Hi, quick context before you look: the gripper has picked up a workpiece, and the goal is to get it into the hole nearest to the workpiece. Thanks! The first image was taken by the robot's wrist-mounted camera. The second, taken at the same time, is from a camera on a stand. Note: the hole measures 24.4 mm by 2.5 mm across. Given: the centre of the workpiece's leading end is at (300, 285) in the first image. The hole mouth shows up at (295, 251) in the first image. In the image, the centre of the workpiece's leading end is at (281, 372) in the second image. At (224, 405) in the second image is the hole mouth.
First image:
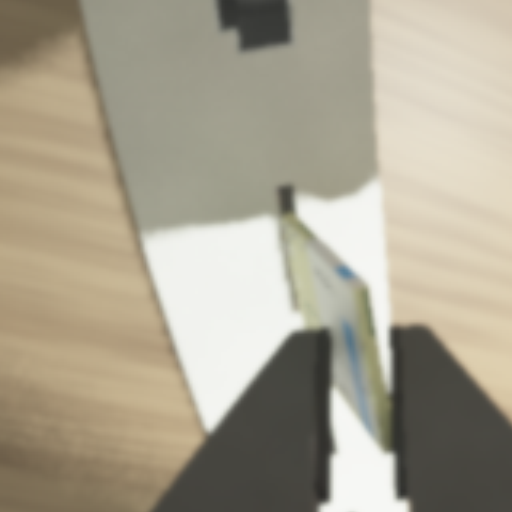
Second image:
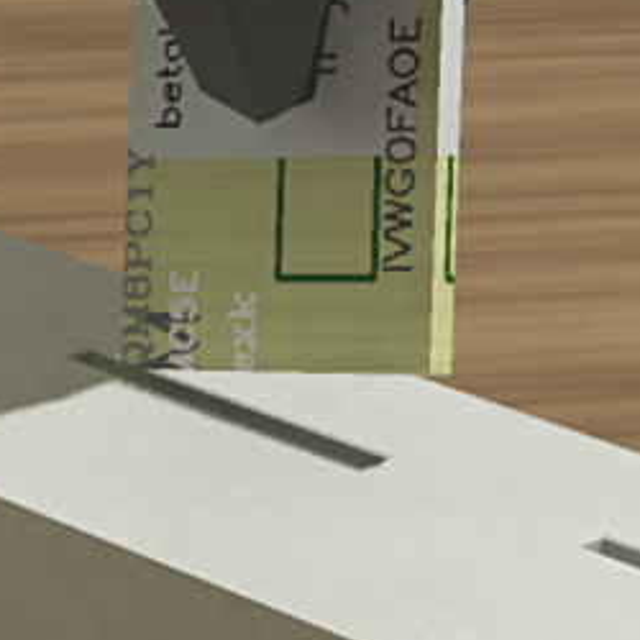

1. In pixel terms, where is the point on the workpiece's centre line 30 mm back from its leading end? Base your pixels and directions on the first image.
(371, 369)

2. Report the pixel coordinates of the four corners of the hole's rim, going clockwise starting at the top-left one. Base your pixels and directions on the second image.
(67, 356), (93, 348), (390, 457), (365, 466)

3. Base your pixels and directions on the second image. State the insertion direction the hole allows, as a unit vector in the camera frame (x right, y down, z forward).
[-0.04, 0.91, 0.41]

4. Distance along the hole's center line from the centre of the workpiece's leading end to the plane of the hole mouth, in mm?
3.4 mm

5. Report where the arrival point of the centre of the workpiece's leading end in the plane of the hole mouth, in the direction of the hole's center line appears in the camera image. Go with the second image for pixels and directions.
(275, 423)

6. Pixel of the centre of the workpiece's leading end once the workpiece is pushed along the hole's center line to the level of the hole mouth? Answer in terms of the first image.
(298, 272)

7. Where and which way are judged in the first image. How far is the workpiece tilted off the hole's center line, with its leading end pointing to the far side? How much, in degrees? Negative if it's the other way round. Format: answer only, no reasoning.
15

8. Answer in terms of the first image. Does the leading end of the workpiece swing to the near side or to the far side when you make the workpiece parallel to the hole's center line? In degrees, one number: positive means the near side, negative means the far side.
15

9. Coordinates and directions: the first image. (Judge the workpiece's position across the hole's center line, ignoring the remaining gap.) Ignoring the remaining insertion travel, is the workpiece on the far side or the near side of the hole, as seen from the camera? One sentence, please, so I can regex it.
It is on the far side.

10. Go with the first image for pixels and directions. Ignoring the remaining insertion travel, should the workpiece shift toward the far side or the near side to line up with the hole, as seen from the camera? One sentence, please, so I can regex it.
It should shift toward the near side.

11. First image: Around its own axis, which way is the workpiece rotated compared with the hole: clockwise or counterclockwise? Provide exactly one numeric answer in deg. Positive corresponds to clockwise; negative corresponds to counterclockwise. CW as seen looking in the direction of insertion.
0

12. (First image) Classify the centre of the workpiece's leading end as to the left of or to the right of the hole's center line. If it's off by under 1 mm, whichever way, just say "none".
none
